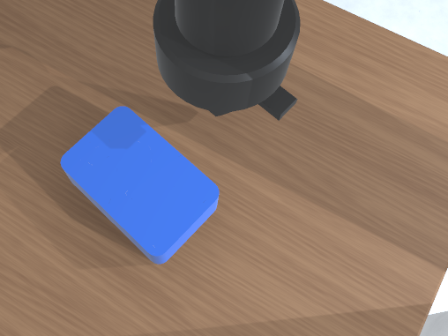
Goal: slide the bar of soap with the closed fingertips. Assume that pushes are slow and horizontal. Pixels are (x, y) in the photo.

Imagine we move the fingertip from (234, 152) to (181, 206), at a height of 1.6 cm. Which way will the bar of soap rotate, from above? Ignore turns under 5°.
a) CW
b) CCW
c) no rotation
a
